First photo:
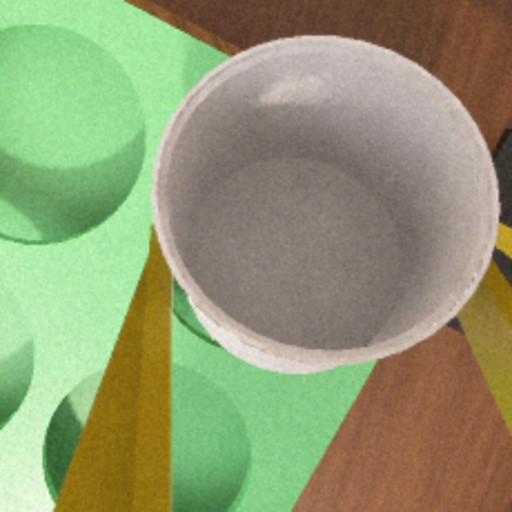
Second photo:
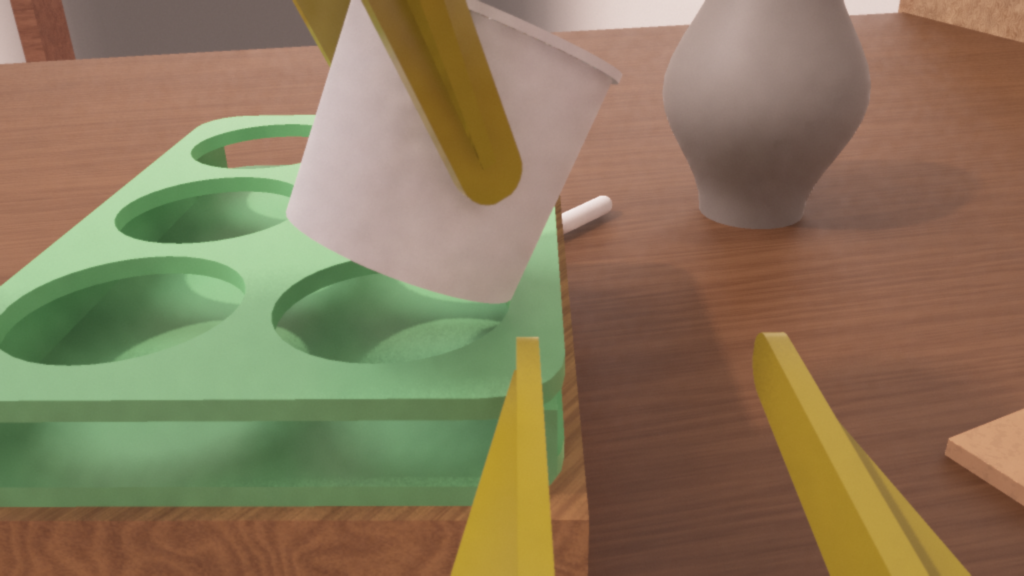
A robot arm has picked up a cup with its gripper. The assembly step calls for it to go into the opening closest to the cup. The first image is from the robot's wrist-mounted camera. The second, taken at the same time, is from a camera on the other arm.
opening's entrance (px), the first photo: (260, 250)
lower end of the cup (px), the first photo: (292, 259)
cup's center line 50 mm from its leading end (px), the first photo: (319, 197)
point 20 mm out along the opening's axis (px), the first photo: (268, 270)
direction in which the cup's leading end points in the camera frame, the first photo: [0.04, 0.33, 0.94]
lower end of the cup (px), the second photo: (402, 252)
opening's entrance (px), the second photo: (392, 302)
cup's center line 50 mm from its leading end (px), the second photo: (482, 45)
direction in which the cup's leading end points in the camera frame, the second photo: [-0.38, 0.91, 0.19]
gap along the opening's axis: 15.4 mm
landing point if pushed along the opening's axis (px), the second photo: (407, 311)
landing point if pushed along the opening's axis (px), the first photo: (284, 245)

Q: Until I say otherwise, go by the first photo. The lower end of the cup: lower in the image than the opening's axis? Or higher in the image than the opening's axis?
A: higher

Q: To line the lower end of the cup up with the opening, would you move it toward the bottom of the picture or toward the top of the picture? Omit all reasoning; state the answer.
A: down

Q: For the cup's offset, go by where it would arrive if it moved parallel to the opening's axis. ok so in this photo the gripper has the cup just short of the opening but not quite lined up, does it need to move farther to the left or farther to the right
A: farther to the left

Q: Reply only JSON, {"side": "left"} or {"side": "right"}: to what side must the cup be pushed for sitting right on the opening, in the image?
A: {"side": "left"}

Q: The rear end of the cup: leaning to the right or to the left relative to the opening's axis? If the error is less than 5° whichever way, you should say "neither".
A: neither

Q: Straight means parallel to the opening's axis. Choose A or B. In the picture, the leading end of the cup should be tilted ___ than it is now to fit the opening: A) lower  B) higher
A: B

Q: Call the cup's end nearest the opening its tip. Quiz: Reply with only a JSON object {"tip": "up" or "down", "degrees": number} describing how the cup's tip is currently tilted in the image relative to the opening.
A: {"tip": "down", "degrees": 27}
